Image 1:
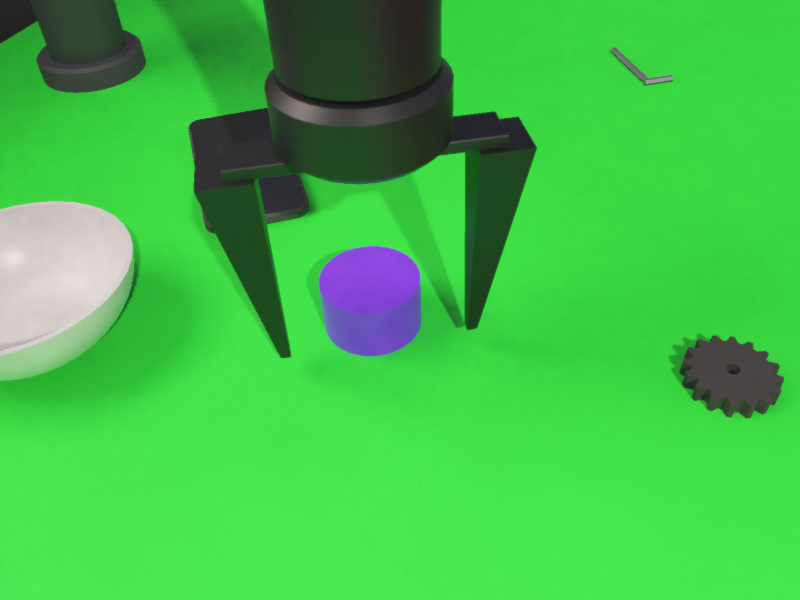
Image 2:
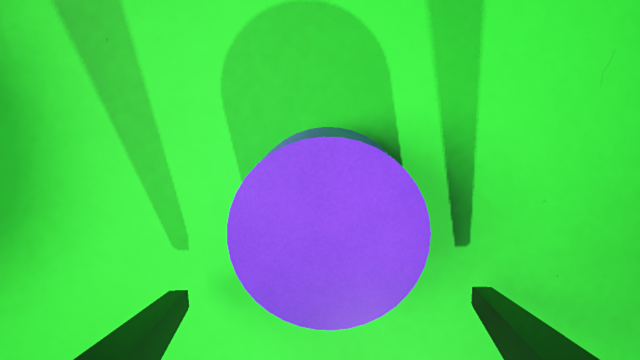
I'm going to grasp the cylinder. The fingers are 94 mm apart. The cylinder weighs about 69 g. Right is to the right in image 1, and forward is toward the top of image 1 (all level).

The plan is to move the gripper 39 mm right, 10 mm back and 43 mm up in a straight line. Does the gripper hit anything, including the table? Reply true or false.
false
